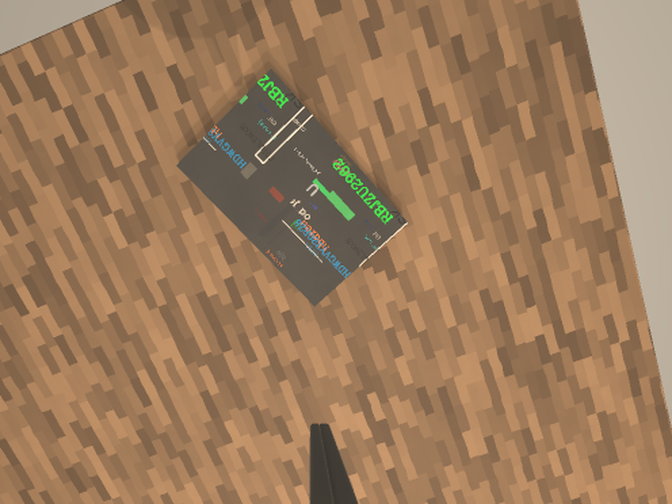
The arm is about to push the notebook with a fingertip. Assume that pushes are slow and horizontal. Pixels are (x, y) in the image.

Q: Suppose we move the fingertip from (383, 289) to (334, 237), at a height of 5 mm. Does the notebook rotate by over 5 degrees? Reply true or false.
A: false
